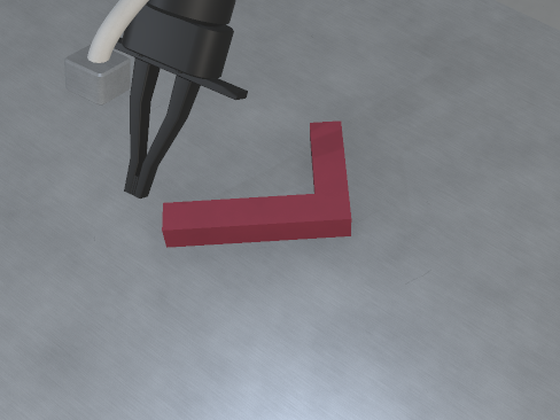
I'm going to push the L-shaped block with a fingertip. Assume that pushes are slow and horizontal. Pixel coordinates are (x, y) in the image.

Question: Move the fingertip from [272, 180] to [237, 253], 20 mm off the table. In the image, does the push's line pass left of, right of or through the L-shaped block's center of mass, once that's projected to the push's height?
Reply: Left of it

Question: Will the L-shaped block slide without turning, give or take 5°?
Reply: No.
